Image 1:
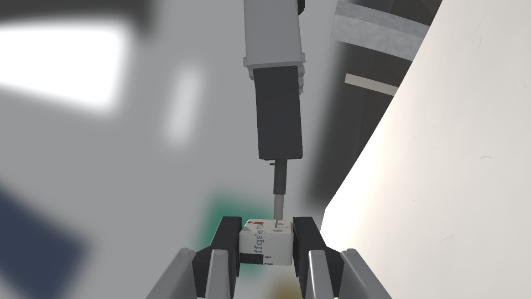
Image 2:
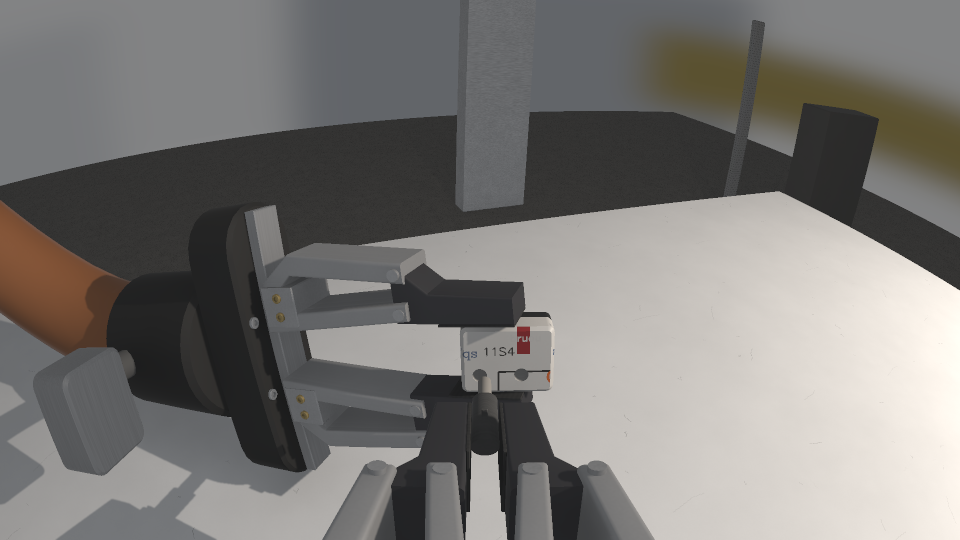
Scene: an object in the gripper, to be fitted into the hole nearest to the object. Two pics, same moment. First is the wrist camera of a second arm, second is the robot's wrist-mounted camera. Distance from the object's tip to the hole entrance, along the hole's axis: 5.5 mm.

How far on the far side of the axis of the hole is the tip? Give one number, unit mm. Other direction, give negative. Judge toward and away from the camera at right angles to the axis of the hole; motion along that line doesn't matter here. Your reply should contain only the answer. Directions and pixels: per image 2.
0
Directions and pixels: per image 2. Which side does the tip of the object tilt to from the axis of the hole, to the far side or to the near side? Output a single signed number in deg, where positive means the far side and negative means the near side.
-1
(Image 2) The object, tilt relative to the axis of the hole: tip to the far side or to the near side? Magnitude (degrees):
1° to the near side
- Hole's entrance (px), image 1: (278, 230)
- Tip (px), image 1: (278, 219)
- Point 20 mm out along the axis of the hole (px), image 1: (279, 191)
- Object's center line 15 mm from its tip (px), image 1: (279, 189)
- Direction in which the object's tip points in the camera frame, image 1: [-0.05, 1.00, -0.04]
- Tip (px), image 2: (484, 381)
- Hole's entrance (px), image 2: (479, 375)
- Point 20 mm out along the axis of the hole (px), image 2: (478, 402)
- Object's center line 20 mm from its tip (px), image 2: (484, 411)
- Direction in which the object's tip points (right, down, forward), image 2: [0.00, -0.30, 0.95]
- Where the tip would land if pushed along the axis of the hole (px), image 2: (484, 374)
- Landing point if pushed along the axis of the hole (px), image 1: (277, 229)
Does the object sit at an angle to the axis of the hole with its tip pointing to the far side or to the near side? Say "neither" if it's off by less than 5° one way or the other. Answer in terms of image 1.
neither
